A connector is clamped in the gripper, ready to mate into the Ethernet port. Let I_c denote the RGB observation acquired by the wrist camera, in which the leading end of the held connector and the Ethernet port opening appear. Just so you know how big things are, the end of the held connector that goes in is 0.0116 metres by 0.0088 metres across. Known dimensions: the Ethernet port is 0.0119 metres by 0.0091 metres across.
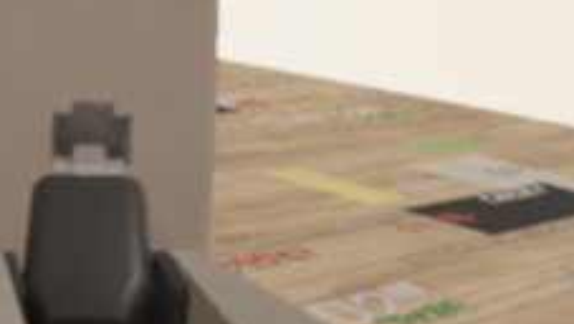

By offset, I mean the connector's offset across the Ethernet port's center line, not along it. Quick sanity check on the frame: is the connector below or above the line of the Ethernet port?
Below
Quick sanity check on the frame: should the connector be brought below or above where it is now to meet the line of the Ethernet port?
Above
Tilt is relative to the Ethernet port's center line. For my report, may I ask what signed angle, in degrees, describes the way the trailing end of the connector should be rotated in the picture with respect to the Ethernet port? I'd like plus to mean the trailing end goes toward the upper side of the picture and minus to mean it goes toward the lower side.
+11.2°
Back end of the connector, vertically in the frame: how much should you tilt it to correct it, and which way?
11.2°, up
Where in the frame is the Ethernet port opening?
(91, 139)
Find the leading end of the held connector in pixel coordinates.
(88, 176)
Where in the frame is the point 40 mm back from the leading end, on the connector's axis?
(86, 294)
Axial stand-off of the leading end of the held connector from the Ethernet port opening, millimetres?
Can't tell exactly from nearly end-on: about 3 to 26 mm. A look from the side would help.
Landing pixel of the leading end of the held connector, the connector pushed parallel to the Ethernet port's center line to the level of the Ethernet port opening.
(90, 156)
